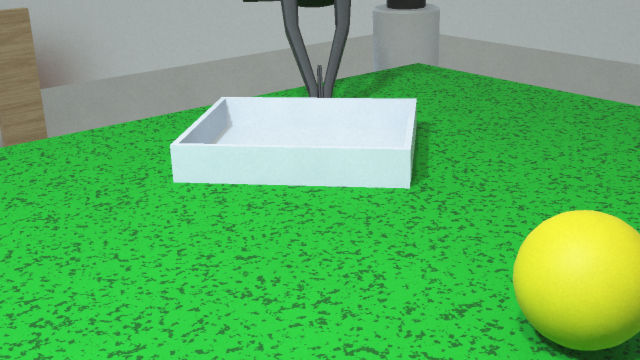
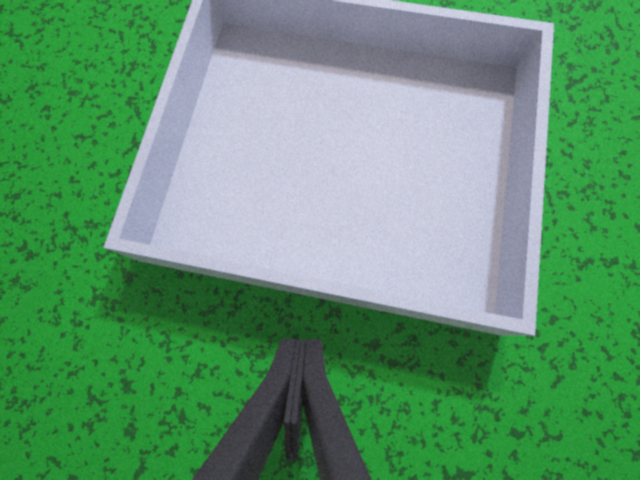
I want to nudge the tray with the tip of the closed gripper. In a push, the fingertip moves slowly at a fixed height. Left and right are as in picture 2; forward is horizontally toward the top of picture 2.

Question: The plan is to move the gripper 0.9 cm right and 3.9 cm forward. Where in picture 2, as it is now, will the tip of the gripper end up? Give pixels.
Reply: (325, 247)

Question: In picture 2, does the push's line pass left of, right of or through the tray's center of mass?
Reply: Through it

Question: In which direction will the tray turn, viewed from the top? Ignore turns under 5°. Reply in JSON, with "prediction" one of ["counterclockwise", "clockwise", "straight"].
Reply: {"prediction": "straight"}
